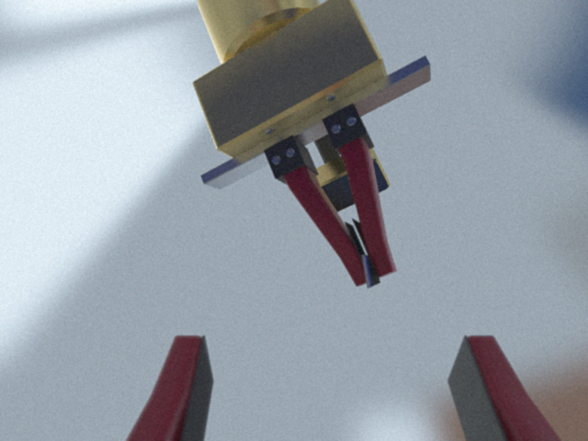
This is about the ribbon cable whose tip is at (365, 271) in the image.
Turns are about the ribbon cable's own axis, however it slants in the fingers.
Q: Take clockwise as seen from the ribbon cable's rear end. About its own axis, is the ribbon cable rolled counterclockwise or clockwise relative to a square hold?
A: Counterclockwise
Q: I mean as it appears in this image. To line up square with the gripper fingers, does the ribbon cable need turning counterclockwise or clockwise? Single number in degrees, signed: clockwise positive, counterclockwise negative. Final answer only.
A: -15
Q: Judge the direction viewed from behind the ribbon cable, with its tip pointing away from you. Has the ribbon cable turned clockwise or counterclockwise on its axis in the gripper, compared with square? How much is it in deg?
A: Counterclockwise, 15 degrees
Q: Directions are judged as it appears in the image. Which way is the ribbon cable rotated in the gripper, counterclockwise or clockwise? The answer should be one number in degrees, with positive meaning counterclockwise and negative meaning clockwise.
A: -15
